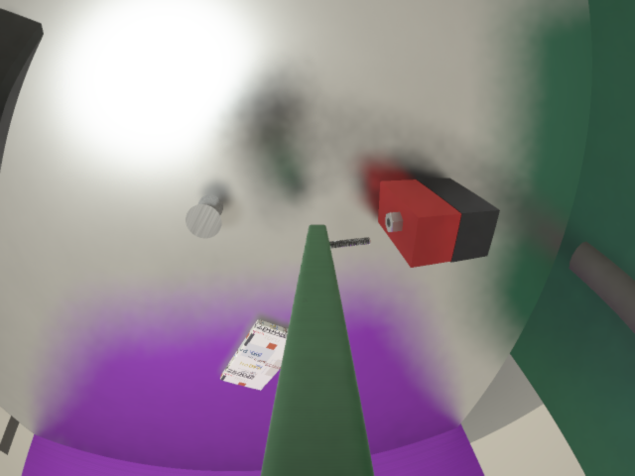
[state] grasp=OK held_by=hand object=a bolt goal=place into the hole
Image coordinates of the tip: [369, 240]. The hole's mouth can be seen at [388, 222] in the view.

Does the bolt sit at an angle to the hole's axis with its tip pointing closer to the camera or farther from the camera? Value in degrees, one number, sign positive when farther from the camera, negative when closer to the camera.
0

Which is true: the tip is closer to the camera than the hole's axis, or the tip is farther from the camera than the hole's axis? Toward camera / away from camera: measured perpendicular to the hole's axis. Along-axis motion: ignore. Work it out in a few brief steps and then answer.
Tip at [369, 240], hole at [388, 222]
Gap along the axis ≈ 14.6 mm
Pushed straight in, it lands at [395, 237]
Its miss has a component of 5.5 px closer to the camera
Scale that way ≈ 0.67 px/mm
Offset = 5.5 / 0.67 = 8.2 mm
So: closer

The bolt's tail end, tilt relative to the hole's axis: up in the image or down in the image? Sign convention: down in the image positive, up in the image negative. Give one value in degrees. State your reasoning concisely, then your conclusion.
Tip at [369, 240]
10 mm back along its center line: [350, 242]
If it were straight, that would be at [350, 242]
The difference has a component of 0.0 px down in the image
At about 1.98 px/mm, that's 0.0 / 1.98 = 0.0 mm
Its tail end leans asin(0.0 / 10) = 0° that way
So: 0

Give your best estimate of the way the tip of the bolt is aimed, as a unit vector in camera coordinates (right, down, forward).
[0.99, -0.10, 0.11]

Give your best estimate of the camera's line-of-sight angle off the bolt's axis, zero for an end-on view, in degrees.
74
